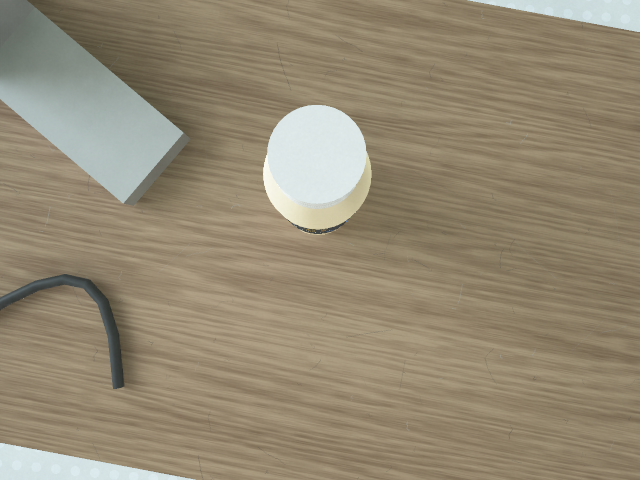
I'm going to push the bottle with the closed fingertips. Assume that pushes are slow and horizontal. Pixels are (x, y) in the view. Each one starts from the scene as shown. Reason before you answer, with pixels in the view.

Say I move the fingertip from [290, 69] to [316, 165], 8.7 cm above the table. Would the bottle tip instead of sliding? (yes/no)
Center of mass: [317, 184]
The push is 8.7 cm up, and the edge of the base is 1.9 cm past the center of mass.
Tipping takes table friction over about 0.2, and most tables have more.
Answer: yes

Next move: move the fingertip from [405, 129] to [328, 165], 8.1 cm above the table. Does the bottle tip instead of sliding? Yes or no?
Center of mass: [317, 184]
The push is 8.1 cm up, and the edge of the base is 1.9 cm past the center of mass.
Tipping takes table friction over about 0.2, and most tables have more.
Answer: Yes
